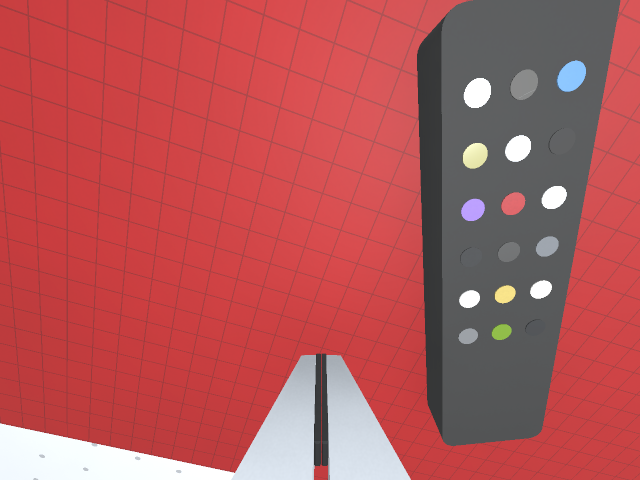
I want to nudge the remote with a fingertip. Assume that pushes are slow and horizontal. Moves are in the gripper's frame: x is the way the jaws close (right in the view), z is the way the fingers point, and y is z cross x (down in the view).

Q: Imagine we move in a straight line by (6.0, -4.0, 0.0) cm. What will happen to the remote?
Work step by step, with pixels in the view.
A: The push goes from (321, 362) to (486, 277).
In the view, it goes mostly right.
The center of mass is at (489, 272). Projected to the push's height, it's at (494, 276).
The push's line passes through the center of mass.
Pushing right, through the center of mass, slides it with almost no turn.
Answer: It slides along with almost no turn.
